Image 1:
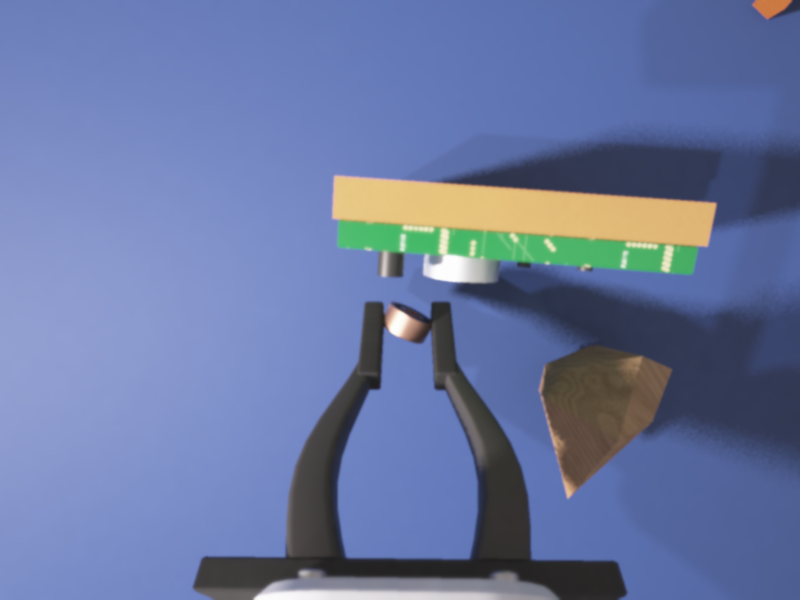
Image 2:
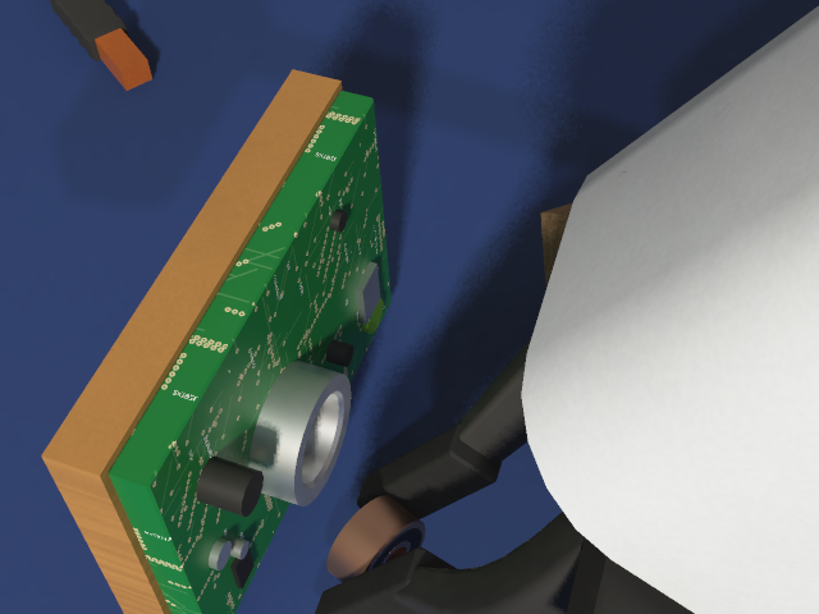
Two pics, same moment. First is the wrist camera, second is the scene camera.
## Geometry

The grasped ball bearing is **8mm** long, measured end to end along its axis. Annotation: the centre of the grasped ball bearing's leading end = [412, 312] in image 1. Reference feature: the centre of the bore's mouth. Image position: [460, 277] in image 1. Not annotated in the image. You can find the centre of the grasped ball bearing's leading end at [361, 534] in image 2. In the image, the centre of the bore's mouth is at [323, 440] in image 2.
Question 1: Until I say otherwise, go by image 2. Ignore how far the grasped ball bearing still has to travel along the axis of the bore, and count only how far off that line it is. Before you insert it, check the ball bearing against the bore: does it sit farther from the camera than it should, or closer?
Closer
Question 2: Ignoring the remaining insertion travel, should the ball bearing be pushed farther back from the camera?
Yes.
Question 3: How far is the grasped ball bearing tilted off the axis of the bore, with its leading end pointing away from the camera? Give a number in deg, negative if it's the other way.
10
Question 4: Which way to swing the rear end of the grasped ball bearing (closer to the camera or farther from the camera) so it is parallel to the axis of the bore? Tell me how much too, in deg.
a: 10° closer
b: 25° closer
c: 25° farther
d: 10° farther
d
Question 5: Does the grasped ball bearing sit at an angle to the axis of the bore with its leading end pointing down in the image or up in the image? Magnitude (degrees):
Up, 20°
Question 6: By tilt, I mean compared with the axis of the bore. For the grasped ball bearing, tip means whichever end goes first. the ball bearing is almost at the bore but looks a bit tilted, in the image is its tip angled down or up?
its tip is angled up.
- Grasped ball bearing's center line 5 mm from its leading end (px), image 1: [405, 325]
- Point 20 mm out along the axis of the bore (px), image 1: [454, 334]
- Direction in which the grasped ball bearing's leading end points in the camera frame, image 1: [0.44, -0.88, -0.18]
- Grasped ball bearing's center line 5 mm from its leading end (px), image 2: [382, 552]
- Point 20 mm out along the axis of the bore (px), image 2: [427, 472]
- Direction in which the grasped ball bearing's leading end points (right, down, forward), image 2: [-0.73, -0.53, 0.43]
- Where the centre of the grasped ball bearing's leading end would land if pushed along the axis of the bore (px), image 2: [288, 510]
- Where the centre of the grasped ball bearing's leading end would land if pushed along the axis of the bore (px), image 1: [415, 273]
